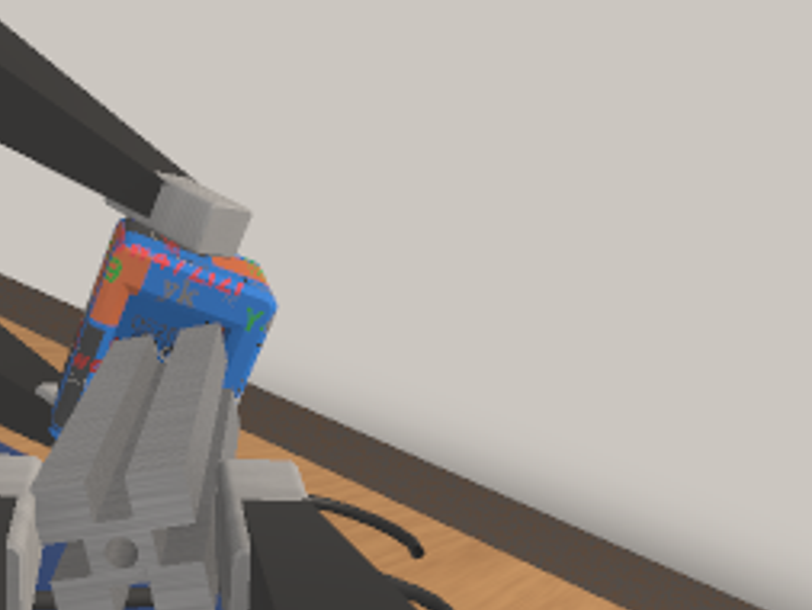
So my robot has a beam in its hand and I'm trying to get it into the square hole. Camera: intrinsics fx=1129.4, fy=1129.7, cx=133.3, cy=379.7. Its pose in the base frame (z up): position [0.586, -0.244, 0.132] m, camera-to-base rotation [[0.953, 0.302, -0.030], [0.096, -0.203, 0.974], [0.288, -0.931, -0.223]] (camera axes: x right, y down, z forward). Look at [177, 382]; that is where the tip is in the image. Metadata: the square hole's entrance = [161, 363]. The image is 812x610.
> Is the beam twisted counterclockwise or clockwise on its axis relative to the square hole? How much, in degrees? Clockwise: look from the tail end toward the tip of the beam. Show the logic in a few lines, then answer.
Across its tip, its midline runs from [125, 391] to [229, 374]
Matched to the square hole, that would run from [127, 363] to [227, 402]
So it's rolled about 33° counterclockwise
Final answer: Counterclockwise, 33°
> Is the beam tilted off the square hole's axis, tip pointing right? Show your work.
Tip at [177, 382]
50 mm back along its center line: [143, 485]
If it were straight, that would be at [189, 496]
The difference has a component of 44.6 px left
At about 6.94 px/mm, that's 44.6 / 6.94 = 6.4 mm
Its tail end leans asin(6.4 / 50) = 7° that way, so its tip points right
Final answer: Yes
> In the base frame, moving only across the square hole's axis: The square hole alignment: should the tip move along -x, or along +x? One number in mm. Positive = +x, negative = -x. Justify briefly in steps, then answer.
Move right ≈ -2.6 mm, along [0.92, 0.08, 0.38]
Move farther from the camera ≈ -0.7 mm, along [0.36, 0.13, -0.92]
x: -2.6 × 0.92 + -0.7 × 0.36 = -2.6 mm
Final answer: -2.6
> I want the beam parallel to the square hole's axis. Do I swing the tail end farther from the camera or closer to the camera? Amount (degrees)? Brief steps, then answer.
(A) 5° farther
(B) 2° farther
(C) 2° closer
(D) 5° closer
Tip at [177, 382]
50 mm back along its center line: [143, 485]
If it were straight, that would be at [189, 496]
The difference has a component of 13.0 px closer to the camera
At about 6.34 px/mm, that's 13.0 / 6.34 = 2.1 mm
Its tail end leans asin(2.1 / 50) = 2° that way, so its tip points farther from the camera
Final answer: B
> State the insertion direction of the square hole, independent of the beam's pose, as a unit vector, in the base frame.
[-0.13, 0.99, 0.09]
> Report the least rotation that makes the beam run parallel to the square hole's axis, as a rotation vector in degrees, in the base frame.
[-1, -1, 8]
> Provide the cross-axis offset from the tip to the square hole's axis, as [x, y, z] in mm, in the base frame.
[-2.7, -0.3, -0.3]
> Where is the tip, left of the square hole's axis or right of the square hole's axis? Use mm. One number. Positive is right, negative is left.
+2.6
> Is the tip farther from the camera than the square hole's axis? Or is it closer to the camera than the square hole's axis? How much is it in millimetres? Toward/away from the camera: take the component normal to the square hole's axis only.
Farther, 0.7 mm
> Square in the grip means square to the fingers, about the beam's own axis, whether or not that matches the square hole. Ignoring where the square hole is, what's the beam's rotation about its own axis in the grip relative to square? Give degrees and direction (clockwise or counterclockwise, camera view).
13° counterclockwise
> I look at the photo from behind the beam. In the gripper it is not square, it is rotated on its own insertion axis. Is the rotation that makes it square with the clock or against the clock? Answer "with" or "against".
with
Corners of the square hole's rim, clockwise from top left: [129, 295], [232, 332], [192, 428], [92, 393]
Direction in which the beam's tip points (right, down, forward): [0.13, -0.29, 0.95]
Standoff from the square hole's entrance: 10.3 mm
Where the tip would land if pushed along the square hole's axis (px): [175, 365]
